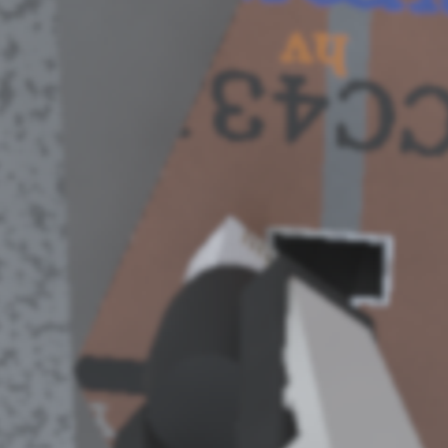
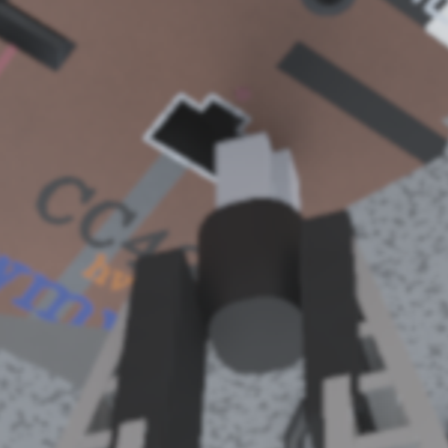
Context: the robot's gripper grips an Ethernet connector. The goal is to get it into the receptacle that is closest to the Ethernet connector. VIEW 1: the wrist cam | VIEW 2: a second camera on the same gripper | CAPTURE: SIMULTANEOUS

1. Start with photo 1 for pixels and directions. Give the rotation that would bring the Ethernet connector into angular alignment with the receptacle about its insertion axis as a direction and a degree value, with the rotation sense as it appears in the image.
anticlockwise 37 deg
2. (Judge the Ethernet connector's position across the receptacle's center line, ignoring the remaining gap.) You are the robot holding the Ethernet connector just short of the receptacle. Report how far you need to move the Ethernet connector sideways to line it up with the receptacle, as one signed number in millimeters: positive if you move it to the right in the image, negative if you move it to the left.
+7.5 mm
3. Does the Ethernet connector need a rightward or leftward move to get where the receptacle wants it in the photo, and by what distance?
Rightward, 7.5 mm
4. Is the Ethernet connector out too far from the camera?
Yes
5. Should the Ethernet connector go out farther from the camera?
No
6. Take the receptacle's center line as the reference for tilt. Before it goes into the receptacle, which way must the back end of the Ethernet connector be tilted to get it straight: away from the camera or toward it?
The back end must be tilted 6° away from the camera.
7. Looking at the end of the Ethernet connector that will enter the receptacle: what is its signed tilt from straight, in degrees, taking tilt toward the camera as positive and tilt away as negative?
-6°
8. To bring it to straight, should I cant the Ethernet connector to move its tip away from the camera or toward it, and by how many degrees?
Tip toward the camera, 6°
